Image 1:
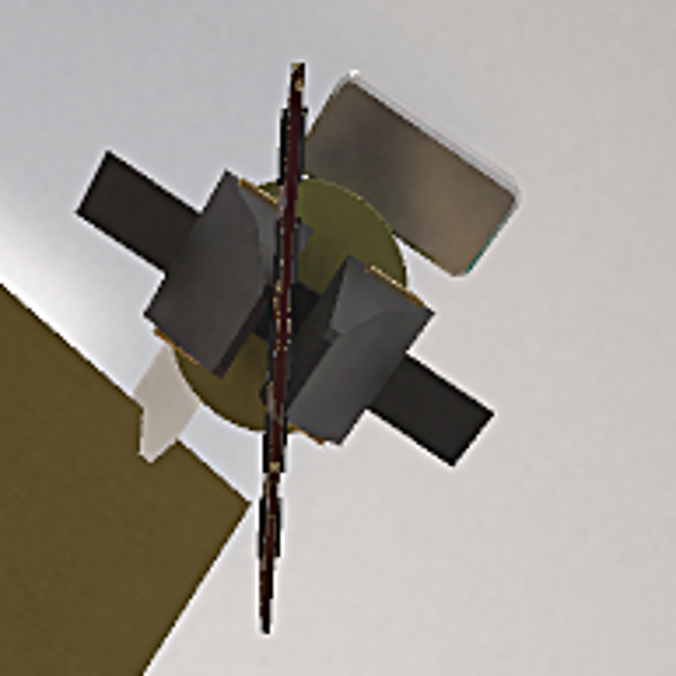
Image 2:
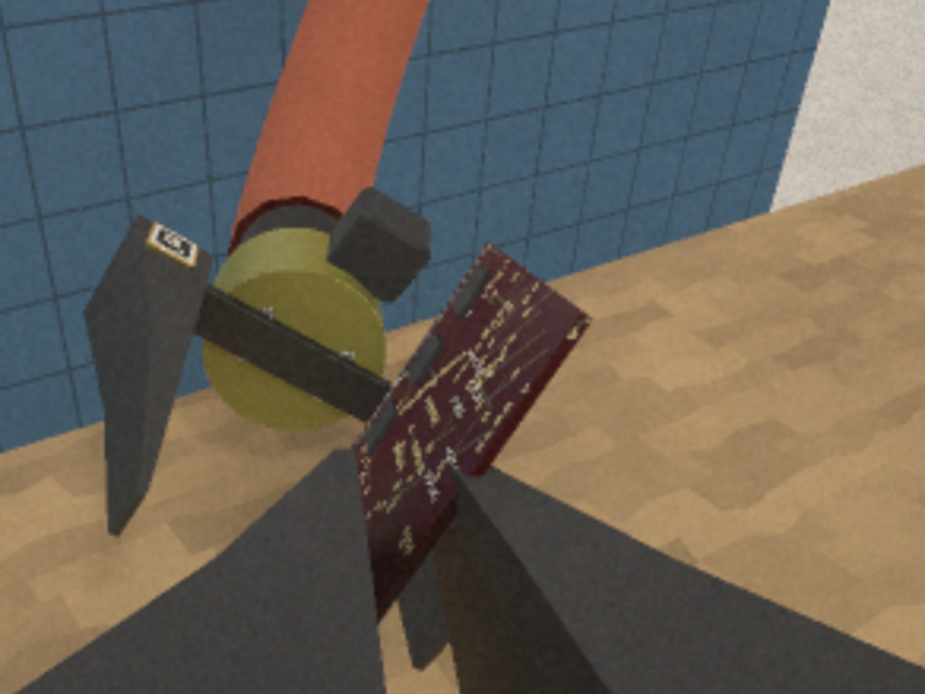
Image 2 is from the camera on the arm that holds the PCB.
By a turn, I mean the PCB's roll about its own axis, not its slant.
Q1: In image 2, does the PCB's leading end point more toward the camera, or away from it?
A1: away

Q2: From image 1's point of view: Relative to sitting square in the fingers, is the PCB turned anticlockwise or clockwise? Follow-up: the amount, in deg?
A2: 32° anticlockwise

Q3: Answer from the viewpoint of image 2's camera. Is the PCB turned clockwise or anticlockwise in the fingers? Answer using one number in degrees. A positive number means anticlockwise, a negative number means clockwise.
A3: -32
